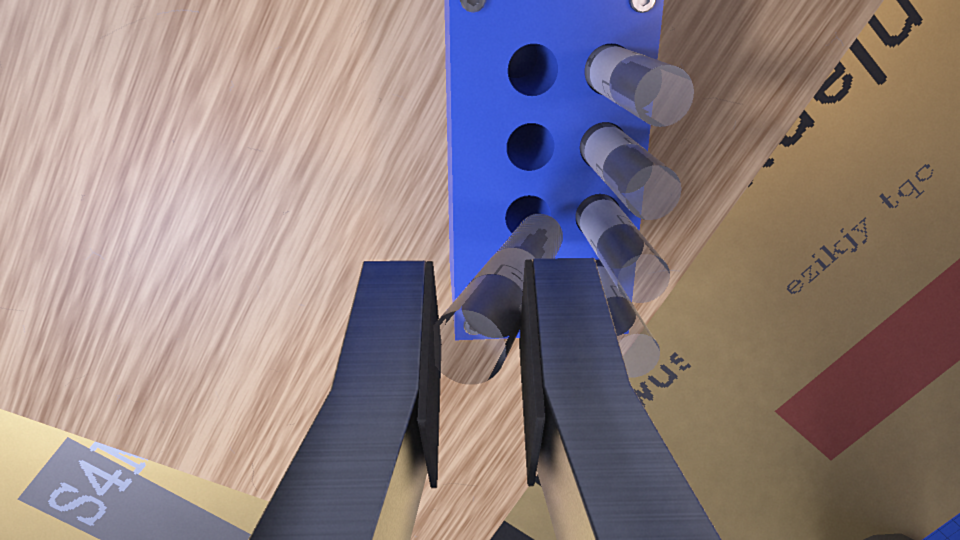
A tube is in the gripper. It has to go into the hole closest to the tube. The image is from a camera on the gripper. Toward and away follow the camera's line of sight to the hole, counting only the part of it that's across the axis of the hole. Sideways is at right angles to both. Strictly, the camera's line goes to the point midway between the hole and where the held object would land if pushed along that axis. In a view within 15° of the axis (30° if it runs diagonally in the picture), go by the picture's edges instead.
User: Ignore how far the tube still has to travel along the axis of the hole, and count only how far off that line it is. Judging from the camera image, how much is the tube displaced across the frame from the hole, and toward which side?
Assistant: 1.1 mm toward the right
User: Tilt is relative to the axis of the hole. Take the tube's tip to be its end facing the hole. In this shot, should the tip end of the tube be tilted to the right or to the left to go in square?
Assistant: It should be tilted to the left.
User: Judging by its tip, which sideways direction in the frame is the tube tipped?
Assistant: Right
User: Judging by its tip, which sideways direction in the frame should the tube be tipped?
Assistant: Left
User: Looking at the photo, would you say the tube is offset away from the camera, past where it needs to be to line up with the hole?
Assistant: Yes
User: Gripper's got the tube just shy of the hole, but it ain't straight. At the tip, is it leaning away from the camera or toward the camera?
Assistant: Away
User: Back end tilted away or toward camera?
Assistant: toward
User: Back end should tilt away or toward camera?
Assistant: away
